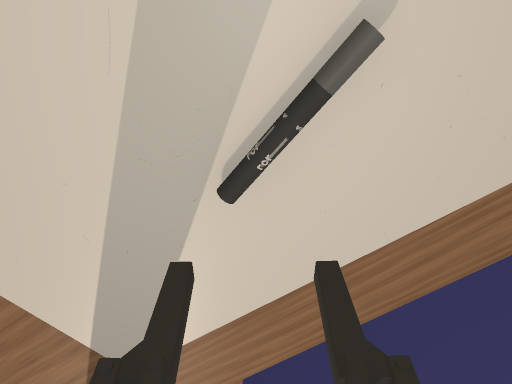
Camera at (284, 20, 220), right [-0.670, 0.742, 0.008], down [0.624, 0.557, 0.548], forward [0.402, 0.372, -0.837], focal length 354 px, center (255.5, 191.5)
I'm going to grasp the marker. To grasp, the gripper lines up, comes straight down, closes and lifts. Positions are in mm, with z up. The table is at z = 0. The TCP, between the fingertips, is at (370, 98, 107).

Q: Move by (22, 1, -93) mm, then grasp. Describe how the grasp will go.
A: It slips out as the fingers close.

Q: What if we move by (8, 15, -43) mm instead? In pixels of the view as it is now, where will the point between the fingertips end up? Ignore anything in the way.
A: (263, 235)

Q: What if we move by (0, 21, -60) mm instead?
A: (279, 215)
